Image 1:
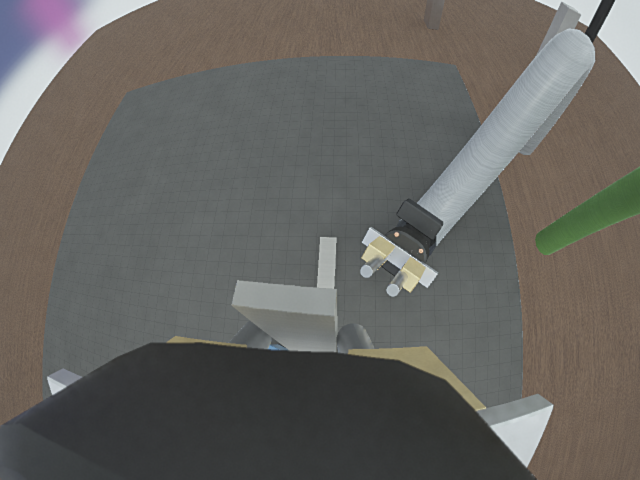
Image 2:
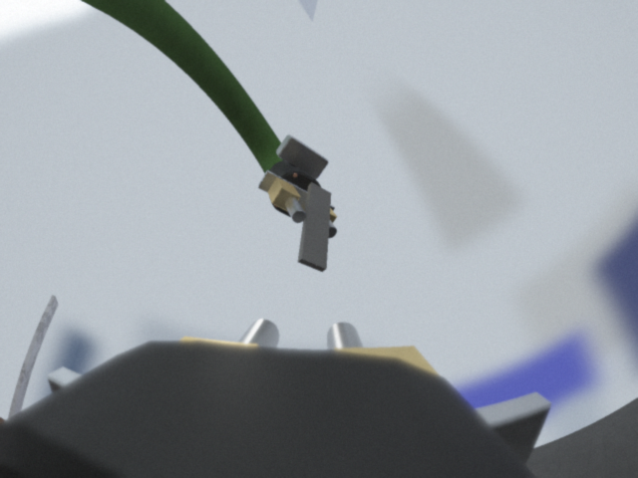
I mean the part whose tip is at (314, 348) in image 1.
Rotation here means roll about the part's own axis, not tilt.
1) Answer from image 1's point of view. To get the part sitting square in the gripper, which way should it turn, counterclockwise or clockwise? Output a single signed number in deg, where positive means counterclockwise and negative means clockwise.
5
